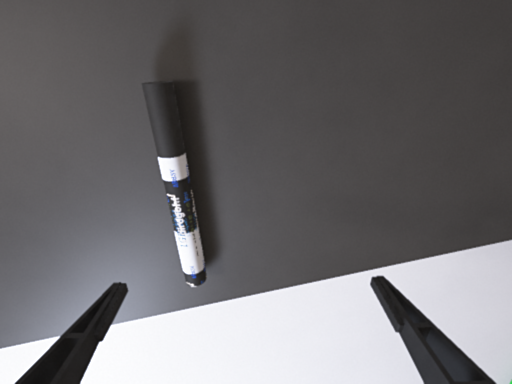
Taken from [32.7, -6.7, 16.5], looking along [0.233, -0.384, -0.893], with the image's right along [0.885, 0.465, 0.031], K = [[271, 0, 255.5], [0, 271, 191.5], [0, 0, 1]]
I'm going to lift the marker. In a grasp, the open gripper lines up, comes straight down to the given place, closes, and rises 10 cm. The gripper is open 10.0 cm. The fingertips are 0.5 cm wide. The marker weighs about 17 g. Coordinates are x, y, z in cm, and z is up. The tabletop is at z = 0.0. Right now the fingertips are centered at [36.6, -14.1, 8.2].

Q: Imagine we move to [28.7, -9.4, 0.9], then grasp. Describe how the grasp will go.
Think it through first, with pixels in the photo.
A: Open fingertips: [55, 67] and [251, 66]
Their height above the table: 0.9 cm
Way in: clear.
Between the pads: nothing. They close 0.5 cm to the side of it.
Answer: The fingers miss it, and close on air.
